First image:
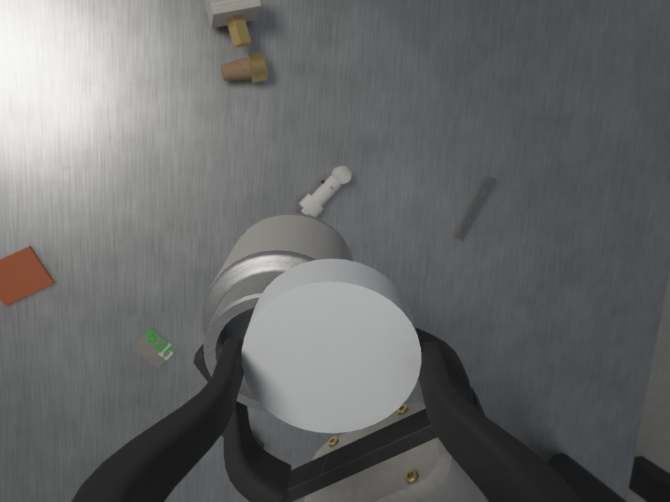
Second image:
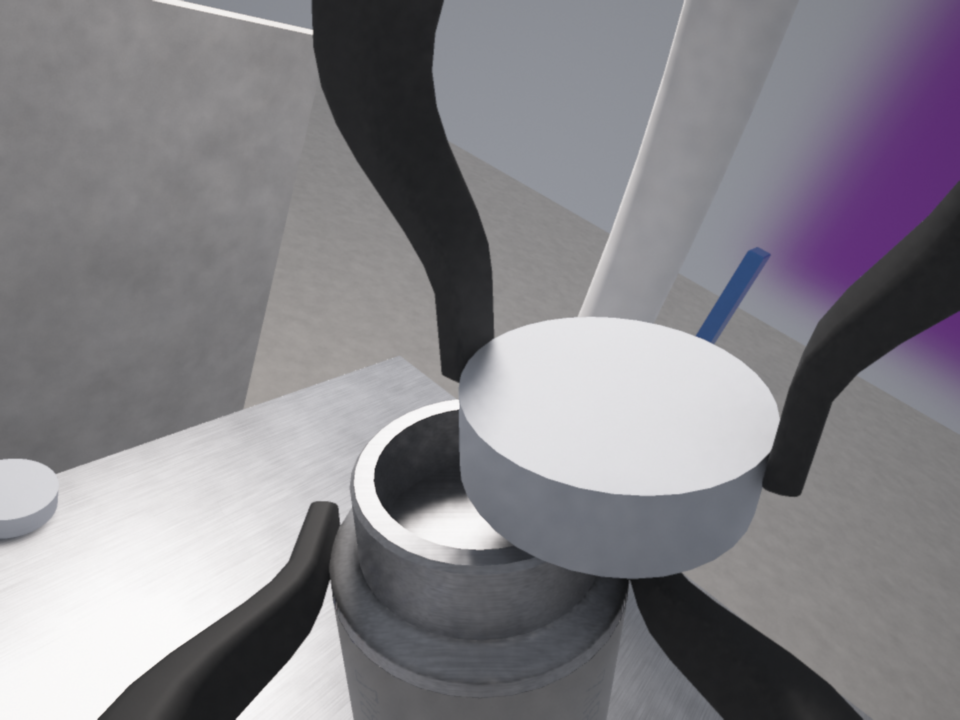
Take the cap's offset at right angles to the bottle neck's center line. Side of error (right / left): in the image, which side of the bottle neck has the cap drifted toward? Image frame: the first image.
Right
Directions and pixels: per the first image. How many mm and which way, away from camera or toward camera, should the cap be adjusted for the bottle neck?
12.7 mm away from the camera.
